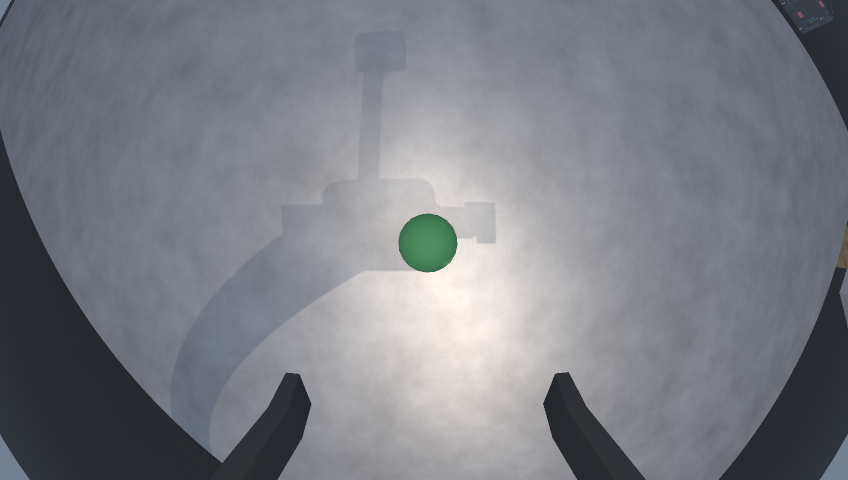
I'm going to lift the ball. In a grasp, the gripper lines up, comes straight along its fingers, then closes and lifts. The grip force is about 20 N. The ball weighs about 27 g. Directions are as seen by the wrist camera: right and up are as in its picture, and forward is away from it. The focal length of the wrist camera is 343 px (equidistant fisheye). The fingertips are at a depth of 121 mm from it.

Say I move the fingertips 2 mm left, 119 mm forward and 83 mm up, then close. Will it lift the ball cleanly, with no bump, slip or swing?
No.

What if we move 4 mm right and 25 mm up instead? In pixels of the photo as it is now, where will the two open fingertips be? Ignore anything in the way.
[310, 331] and [563, 329]

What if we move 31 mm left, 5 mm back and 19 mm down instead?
[241, 425] and [471, 443]

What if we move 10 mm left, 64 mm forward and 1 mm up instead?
[325, 341] and [494, 343]

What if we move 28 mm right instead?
[376, 395] and [609, 381]
